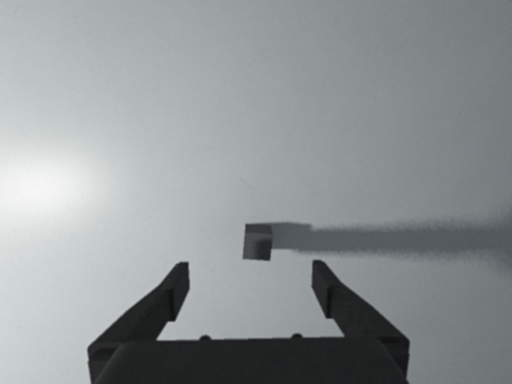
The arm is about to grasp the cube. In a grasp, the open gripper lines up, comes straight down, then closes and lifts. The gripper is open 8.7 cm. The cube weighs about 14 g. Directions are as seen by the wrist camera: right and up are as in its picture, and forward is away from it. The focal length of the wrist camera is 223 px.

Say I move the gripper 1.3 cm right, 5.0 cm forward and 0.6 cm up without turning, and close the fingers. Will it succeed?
Yes
